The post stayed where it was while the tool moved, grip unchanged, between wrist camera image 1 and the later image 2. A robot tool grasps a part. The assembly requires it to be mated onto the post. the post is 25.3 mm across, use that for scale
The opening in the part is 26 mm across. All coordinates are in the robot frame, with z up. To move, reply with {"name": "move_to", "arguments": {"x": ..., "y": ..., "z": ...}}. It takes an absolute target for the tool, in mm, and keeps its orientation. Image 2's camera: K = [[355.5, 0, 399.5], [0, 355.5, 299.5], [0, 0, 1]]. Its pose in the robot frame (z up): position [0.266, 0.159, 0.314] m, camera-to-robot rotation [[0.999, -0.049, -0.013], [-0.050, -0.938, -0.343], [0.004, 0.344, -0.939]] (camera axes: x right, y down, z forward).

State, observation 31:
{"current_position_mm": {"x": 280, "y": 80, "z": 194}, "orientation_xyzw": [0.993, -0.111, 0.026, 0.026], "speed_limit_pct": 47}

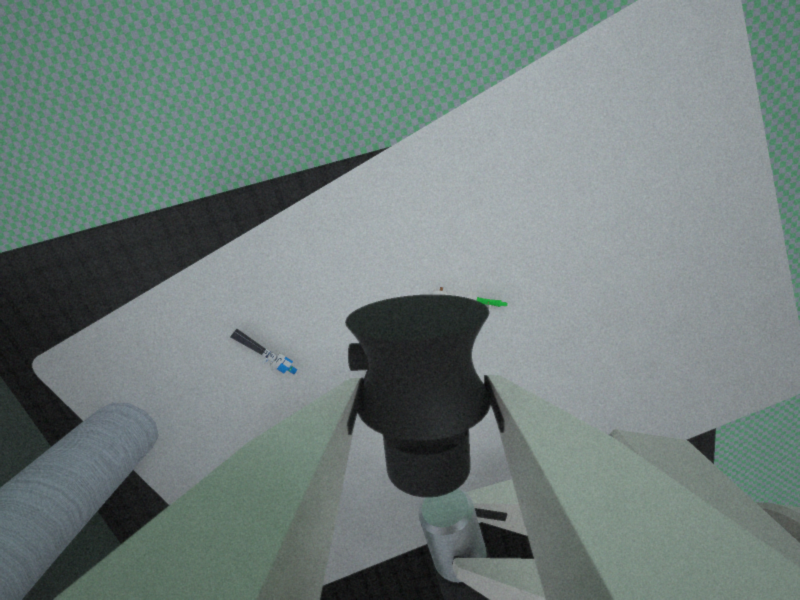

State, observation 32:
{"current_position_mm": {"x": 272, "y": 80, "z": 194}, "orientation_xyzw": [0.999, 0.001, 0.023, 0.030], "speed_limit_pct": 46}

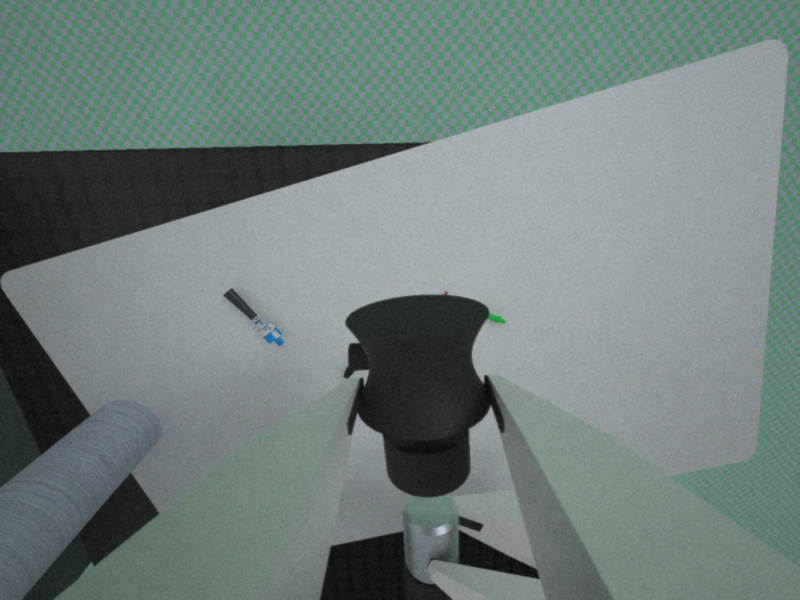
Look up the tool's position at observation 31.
{"x": 280, "y": 80, "z": 194}
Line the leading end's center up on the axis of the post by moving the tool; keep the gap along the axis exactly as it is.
{"name": "move_to", "arguments": {"x": 273, "y": 80, "z": 187}}
